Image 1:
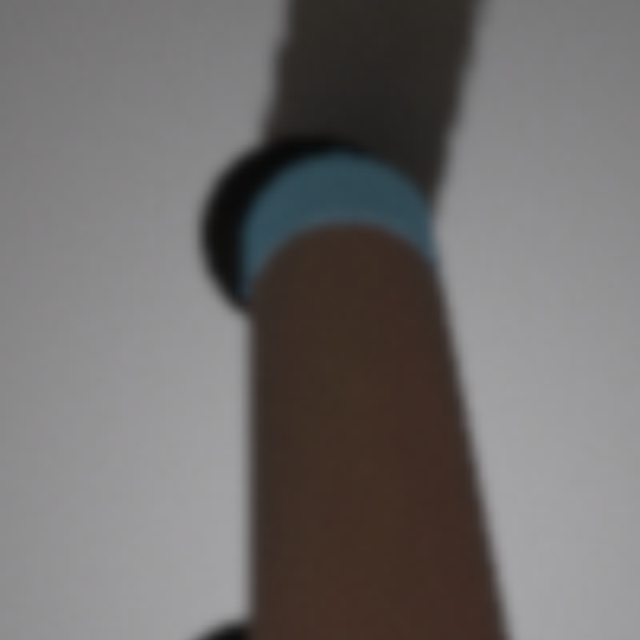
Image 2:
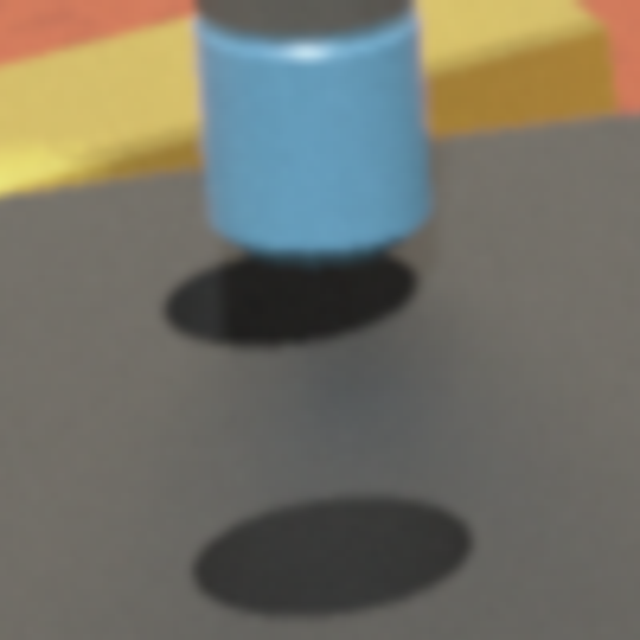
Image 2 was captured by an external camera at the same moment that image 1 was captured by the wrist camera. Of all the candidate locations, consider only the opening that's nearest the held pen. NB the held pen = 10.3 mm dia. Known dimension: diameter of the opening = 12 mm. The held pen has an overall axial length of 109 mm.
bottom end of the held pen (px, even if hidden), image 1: (340,242)
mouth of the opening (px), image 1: (307,237)
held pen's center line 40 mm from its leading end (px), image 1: (372,570)
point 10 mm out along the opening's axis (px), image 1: (297,303)
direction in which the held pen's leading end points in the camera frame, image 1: [-0.07, -0.34, 0.94]
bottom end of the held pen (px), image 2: (321,231)
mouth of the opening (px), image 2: (291,295)
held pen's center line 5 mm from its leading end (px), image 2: (314,125)
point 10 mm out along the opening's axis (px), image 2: (259,86)
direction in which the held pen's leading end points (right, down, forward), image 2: [0.00, 0.82, 0.57]
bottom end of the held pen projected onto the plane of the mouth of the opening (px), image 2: (329,283)
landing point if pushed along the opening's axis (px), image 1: (342,226)

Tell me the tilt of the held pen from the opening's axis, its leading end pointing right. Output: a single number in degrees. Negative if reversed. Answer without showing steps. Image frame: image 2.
-4

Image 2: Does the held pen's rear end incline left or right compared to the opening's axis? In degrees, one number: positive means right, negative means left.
4

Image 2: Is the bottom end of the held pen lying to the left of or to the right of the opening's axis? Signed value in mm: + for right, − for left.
1.8

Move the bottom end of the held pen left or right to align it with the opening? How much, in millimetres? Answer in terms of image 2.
left, 1.8 mm

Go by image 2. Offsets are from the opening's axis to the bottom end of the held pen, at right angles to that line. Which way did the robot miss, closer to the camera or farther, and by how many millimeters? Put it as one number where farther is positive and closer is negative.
+0.8 mm

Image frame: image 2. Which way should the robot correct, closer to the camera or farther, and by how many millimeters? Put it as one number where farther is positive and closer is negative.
-0.8 mm
